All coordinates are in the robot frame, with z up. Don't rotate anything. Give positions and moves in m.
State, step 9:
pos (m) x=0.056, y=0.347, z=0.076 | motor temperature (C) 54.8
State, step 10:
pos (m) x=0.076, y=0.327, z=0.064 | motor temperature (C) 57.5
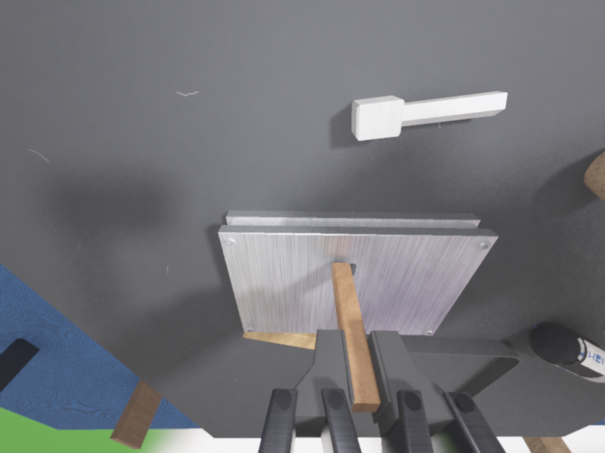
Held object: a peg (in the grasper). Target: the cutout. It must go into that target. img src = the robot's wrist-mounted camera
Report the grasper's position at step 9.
x=0.056, y=0.347, z=0.076

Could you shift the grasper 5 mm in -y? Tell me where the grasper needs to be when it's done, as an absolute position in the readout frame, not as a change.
x=0.076, y=0.322, z=0.064

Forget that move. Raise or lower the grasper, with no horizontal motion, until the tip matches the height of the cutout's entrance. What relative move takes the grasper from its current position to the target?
x=0.000, y=0.000, z=-0.002
